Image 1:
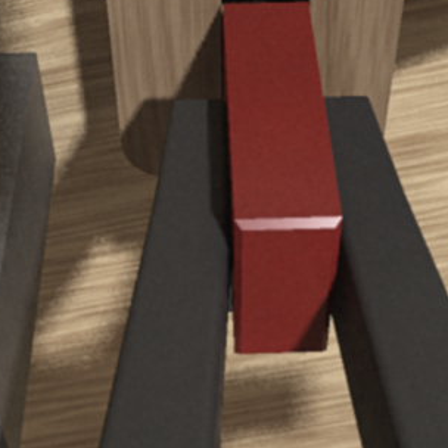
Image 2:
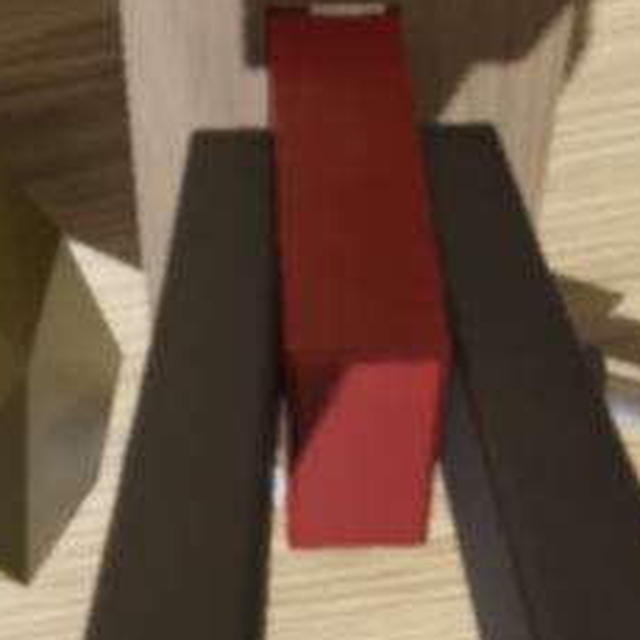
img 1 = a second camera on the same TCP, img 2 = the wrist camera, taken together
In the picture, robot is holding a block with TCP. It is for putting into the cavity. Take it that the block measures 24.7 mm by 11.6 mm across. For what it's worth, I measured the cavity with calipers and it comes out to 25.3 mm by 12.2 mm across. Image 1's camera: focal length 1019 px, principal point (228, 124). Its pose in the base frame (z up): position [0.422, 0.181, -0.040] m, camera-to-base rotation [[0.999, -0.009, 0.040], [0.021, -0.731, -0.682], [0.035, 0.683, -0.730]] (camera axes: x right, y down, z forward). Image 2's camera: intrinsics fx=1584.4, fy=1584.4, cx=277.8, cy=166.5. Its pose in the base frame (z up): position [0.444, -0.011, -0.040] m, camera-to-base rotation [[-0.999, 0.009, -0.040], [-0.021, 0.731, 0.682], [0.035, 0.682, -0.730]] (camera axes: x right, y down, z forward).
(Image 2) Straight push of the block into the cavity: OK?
Yes. It's lined up and straight, so guide it straight in.
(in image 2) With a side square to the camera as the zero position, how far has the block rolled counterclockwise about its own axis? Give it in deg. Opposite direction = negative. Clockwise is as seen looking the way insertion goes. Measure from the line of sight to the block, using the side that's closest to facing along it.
-5
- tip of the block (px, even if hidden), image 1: (263, 69)
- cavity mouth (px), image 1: (263, 67)
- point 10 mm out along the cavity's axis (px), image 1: (268, 114)
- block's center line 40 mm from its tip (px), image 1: (284, 292)
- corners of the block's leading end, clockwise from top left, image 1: (229, 5), (302, 3), (294, 127), (229, 128)
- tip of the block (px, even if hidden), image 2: (331, 111)
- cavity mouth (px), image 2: (331, 112)
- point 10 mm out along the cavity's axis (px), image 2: (337, 186)
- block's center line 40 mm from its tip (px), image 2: (363, 457)
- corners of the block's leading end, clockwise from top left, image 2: (278, 15), (390, 13), (379, 198), (278, 200)
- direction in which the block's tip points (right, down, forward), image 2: [-0.04, -0.68, 0.73]
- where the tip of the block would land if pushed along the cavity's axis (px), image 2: (331, 110)
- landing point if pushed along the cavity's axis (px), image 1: (263, 68)
